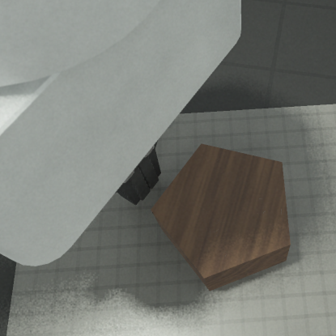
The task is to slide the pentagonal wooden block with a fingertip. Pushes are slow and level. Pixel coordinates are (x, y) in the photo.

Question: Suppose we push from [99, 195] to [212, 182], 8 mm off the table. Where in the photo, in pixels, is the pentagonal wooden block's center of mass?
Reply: [227, 215]

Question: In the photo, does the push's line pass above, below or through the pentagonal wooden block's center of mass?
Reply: Above it

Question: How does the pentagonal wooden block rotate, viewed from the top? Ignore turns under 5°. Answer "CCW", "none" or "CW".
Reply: CW
